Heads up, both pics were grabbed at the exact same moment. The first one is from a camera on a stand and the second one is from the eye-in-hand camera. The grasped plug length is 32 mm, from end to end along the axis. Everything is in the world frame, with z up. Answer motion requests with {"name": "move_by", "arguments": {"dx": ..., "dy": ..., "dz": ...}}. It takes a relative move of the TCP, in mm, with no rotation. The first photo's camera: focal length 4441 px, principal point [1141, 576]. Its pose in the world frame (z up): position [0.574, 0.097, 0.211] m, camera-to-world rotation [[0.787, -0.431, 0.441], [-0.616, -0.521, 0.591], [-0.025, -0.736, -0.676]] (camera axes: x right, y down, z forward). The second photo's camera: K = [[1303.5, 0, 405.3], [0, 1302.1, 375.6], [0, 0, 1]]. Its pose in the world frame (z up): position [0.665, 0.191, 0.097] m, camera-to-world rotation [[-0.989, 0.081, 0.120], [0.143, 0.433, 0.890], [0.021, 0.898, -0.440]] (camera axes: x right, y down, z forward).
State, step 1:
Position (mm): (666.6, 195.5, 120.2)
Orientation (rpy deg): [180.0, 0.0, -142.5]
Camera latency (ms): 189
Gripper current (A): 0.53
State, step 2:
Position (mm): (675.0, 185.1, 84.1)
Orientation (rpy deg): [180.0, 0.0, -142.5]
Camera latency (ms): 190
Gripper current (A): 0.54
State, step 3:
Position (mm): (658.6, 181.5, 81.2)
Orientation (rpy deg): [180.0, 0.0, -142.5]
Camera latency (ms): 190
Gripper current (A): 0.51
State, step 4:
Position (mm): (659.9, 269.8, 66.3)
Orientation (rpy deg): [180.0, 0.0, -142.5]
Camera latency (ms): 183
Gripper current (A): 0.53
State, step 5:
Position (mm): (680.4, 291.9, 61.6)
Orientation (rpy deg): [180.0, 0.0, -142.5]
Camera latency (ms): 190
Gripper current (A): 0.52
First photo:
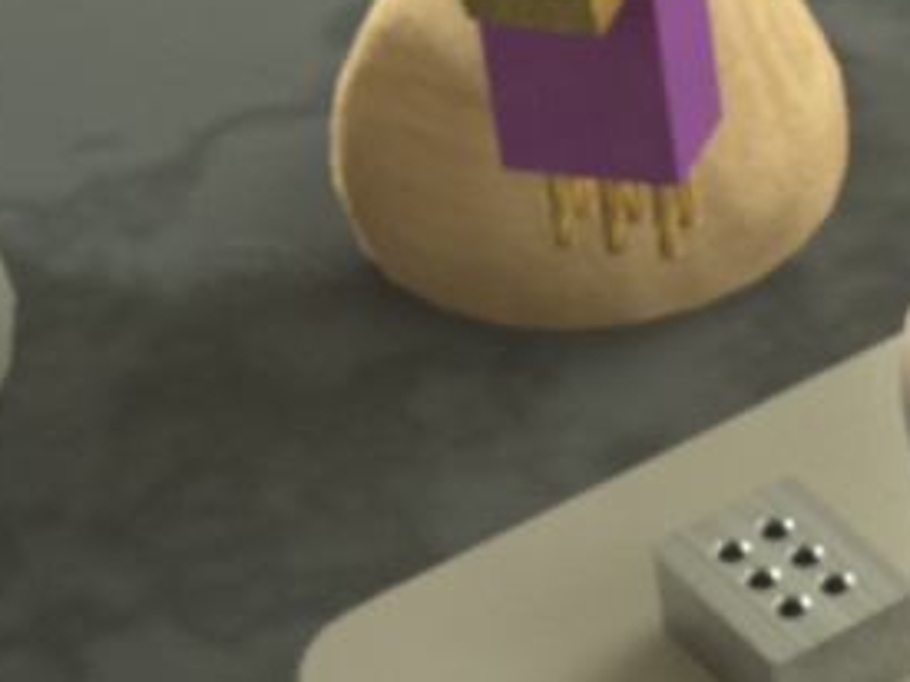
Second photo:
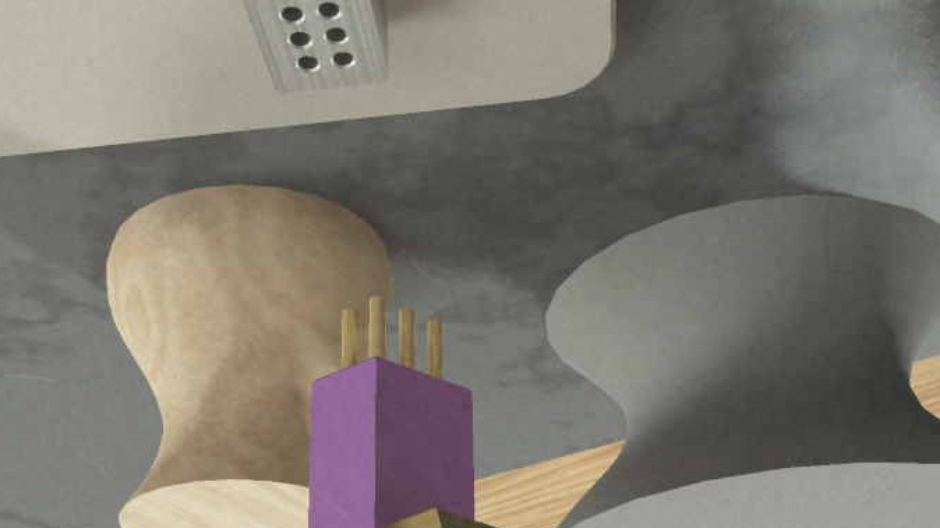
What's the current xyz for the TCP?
(680.4, 291.9, 61.6)
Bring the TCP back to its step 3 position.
{"name": "move_by", "arguments": {"dx": -21.8, "dy": -110.4, "dz": 19.6}}
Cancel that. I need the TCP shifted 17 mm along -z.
{"name": "move_by", "arguments": {"dx": 0.0, "dy": 0.0, "dz": -17.0}}
